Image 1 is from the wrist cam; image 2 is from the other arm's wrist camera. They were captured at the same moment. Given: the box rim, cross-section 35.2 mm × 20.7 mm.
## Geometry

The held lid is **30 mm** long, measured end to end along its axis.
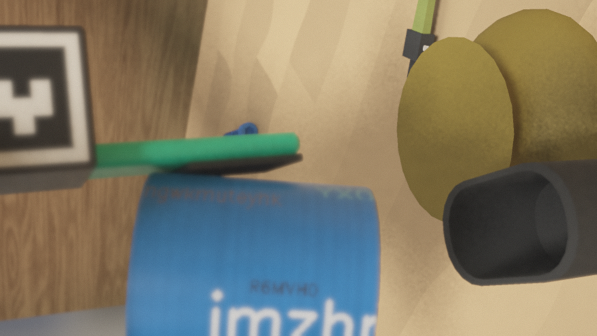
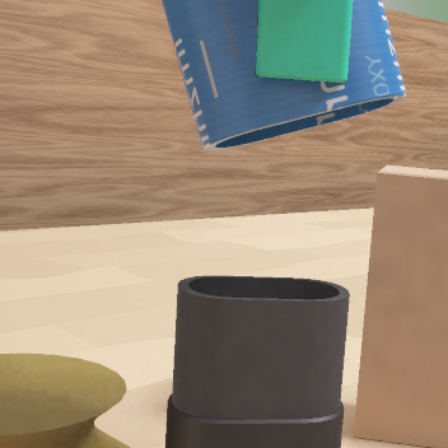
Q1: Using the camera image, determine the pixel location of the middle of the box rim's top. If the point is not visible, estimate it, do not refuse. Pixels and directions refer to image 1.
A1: (501, 227)

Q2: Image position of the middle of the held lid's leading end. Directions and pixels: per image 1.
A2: (352, 275)

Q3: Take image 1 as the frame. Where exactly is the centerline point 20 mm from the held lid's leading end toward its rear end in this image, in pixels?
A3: (222, 267)

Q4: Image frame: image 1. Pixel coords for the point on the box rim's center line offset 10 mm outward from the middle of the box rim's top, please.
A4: (456, 232)

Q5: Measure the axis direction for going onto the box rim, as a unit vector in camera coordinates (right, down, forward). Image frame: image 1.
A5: [0.92, -0.04, 0.40]

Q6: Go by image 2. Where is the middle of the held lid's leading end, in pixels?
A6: (305, 123)

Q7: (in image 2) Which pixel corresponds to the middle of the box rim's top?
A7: (264, 287)

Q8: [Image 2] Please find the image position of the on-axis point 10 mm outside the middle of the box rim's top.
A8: (268, 240)

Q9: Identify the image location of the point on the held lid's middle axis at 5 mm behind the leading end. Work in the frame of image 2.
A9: (298, 98)

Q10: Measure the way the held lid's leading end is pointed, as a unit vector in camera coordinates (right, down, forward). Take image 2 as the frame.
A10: [0.26, 0.96, 0.06]

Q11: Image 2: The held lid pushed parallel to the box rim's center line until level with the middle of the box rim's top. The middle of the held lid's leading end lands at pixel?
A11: (292, 294)

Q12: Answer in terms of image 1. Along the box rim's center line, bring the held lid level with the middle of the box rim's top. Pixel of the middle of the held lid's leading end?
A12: (524, 253)

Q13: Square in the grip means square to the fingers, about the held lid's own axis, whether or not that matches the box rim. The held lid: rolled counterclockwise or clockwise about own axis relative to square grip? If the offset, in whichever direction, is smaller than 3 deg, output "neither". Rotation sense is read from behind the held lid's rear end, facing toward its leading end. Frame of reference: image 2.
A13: neither

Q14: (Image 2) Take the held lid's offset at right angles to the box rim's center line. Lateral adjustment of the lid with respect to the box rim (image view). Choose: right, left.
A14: Left

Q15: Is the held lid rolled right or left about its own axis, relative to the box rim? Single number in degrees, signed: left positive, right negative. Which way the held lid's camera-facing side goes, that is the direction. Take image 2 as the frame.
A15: 7

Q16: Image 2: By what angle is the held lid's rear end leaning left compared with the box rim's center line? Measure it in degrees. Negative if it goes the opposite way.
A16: 19

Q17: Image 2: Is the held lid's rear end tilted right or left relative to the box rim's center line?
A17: left

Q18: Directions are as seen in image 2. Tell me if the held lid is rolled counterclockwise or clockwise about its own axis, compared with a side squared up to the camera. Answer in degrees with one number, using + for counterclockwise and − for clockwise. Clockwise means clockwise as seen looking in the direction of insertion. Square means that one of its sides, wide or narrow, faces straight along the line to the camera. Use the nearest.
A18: 5

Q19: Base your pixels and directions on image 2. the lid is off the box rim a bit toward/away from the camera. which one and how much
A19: toward, 4.2 mm

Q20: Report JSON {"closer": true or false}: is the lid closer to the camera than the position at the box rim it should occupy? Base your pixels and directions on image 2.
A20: {"closer": true}

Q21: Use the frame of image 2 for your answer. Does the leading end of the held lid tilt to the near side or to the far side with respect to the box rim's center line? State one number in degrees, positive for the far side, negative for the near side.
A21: -8

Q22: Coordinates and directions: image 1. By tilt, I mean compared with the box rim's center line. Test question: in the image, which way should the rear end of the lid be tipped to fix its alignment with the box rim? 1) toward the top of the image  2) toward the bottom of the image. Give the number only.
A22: 2

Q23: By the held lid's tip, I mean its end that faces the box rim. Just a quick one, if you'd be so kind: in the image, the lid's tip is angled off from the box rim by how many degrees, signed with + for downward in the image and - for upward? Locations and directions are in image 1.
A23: +10°

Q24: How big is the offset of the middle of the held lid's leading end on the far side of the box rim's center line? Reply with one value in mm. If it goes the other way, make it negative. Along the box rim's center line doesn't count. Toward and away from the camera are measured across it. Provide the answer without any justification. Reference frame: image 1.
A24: -5.0
